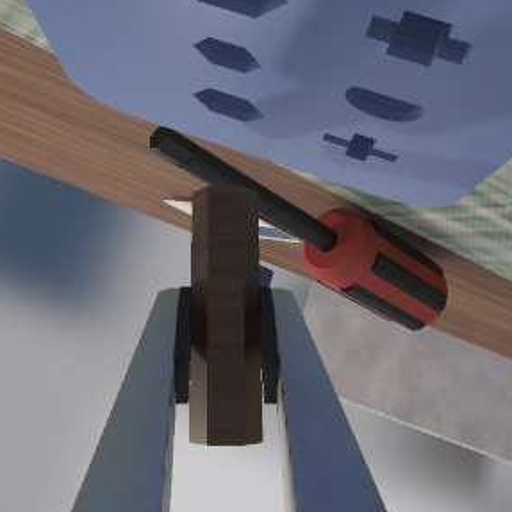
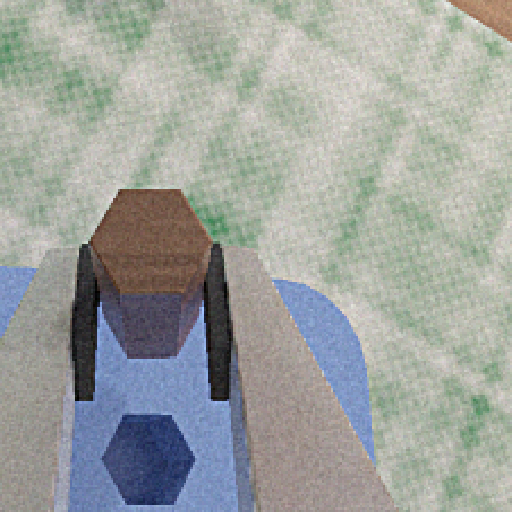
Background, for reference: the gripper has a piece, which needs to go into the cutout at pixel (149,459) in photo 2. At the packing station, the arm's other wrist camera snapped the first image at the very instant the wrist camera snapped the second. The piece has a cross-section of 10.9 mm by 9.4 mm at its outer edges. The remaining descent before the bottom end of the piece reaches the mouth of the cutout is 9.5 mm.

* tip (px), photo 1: (225, 192)
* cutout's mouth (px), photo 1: (228, 105)
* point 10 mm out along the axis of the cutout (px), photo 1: (206, 166)
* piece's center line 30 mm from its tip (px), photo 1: (225, 387)
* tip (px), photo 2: (151, 316)
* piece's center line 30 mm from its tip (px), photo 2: (150, 259)
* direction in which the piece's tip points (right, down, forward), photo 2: [0.02, 0.37, 0.93]
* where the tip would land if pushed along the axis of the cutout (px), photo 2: (125, 330)
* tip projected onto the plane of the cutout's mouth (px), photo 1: (243, 140)
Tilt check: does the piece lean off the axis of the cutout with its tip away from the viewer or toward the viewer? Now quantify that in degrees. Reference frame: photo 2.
away, 18°
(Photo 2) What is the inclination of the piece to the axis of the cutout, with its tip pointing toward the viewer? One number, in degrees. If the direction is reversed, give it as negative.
-18
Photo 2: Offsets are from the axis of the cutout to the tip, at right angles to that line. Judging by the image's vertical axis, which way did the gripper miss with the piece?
Up
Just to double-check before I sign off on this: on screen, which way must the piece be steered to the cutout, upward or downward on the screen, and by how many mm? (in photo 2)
Downward, 14.7 mm
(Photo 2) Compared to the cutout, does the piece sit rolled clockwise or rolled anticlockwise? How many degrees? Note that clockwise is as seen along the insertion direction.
clockwise, 1°
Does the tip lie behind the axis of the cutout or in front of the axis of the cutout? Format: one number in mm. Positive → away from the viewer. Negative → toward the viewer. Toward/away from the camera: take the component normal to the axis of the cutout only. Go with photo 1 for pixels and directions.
+14.4
